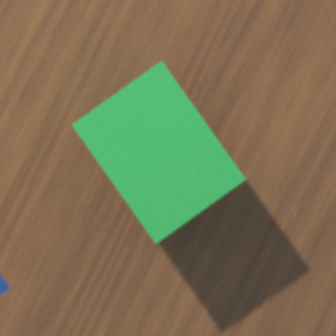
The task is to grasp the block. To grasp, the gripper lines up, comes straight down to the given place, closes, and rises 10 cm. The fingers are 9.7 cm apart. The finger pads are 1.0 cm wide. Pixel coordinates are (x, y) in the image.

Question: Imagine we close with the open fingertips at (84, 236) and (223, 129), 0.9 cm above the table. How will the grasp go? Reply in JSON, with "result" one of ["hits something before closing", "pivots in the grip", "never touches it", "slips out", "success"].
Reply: {"result": "success"}
